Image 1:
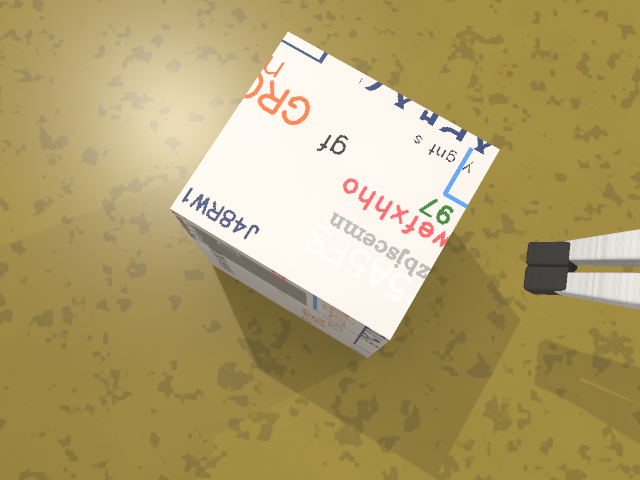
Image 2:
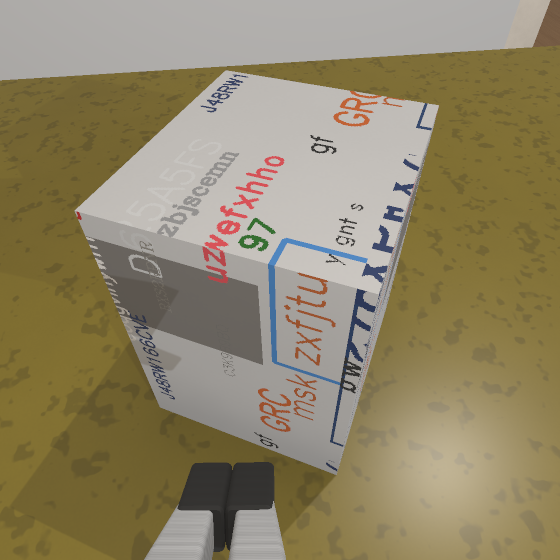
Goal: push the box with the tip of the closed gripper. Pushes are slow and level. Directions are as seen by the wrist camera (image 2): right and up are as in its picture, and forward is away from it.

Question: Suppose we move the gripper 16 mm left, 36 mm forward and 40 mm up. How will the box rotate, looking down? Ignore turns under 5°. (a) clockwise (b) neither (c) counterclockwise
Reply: a

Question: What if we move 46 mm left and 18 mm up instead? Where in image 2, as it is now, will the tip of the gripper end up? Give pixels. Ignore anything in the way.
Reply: (3, 390)

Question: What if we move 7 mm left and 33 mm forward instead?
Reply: (220, 428)

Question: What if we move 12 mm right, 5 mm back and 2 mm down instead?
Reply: (293, 501)

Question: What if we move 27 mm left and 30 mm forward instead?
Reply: (143, 432)

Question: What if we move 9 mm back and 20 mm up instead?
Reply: (228, 393)
